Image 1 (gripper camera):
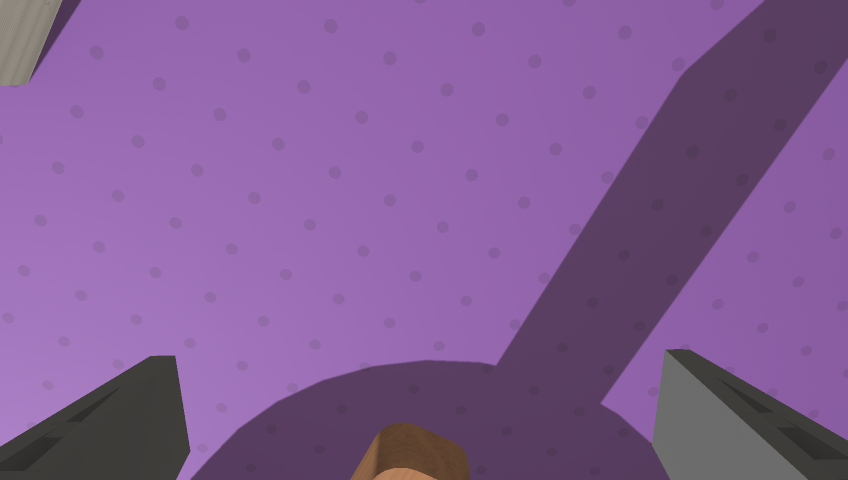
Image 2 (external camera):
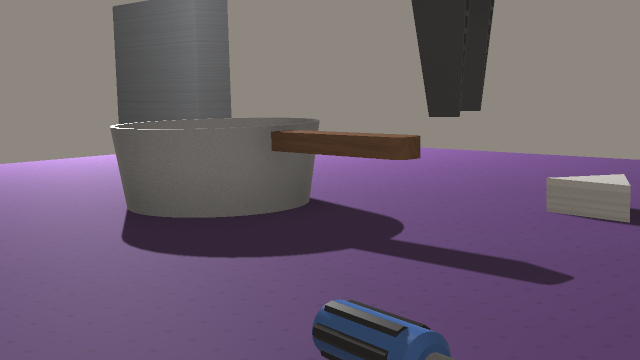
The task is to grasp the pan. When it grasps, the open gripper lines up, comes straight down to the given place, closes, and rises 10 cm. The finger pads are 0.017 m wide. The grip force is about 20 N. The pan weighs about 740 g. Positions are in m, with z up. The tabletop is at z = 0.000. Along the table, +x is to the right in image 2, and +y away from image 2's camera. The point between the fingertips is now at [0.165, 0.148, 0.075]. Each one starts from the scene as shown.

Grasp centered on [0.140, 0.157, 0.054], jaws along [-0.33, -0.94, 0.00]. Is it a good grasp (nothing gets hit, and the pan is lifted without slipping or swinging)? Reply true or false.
false

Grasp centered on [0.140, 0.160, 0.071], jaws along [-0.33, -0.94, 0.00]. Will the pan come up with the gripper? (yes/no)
no

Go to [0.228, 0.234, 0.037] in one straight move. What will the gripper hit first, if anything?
Nothing

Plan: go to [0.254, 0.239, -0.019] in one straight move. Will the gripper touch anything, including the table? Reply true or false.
true
